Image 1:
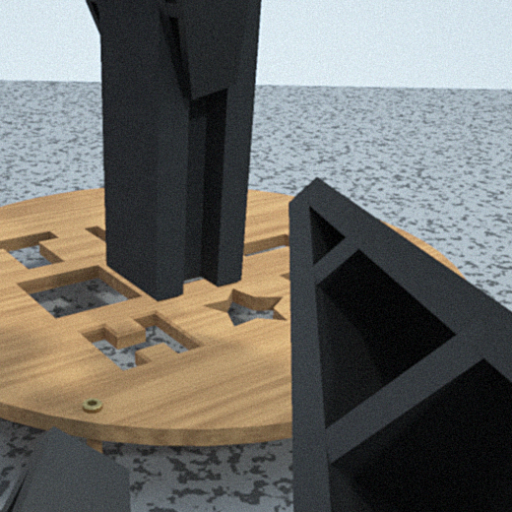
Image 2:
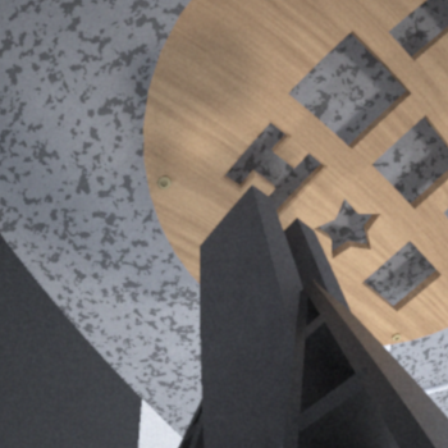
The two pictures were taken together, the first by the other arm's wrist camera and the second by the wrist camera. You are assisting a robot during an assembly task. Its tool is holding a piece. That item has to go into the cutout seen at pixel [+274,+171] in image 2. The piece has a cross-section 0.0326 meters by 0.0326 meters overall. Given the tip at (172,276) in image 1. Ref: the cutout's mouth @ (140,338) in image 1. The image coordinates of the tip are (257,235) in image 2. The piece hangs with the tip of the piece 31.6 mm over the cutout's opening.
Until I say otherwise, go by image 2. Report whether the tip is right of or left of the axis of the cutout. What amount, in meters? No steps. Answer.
0.0147 m left

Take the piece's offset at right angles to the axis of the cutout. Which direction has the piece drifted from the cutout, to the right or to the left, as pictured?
It has drifted to the left.

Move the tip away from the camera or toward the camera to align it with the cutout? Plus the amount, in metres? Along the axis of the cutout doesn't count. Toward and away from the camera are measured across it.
0.0124 m toward

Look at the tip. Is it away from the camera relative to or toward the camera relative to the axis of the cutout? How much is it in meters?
0.0124 m away

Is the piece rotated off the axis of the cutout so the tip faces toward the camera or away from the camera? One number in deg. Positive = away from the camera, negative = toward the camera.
-1

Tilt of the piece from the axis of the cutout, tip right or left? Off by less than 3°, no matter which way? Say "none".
none

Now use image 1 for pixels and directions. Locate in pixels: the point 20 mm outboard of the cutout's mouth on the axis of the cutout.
(139,288)

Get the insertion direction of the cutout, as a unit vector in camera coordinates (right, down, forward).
[-0.03, 0.86, 0.52]

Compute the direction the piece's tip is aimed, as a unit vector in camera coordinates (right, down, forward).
[-0.04, 0.86, 0.51]

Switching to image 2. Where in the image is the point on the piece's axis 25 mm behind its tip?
(265,271)

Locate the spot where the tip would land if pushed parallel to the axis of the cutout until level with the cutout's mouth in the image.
(250,203)

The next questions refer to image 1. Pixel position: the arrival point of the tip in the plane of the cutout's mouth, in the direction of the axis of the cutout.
(172,358)
